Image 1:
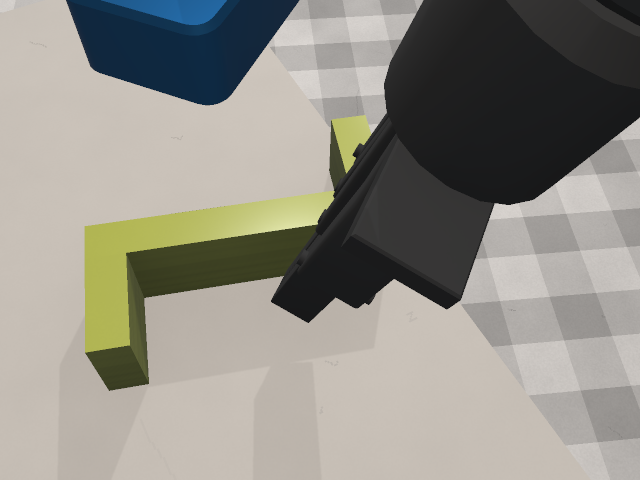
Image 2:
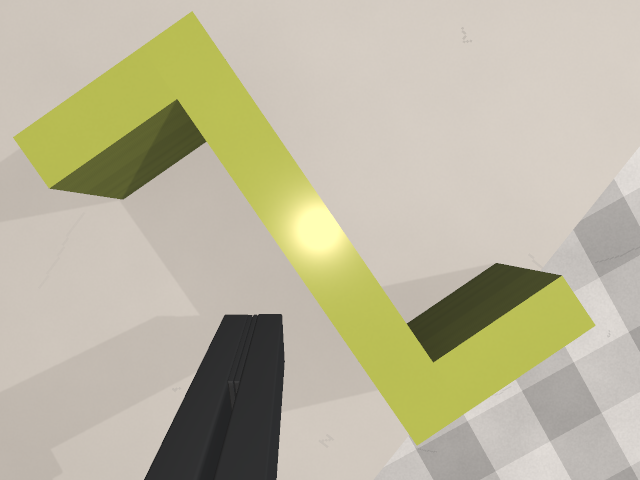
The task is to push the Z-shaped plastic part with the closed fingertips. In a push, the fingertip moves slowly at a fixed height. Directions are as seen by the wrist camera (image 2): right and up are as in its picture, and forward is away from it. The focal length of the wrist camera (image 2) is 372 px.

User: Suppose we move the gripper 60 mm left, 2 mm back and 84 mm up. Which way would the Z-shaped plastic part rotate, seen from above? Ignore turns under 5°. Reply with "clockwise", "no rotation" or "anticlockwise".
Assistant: clockwise
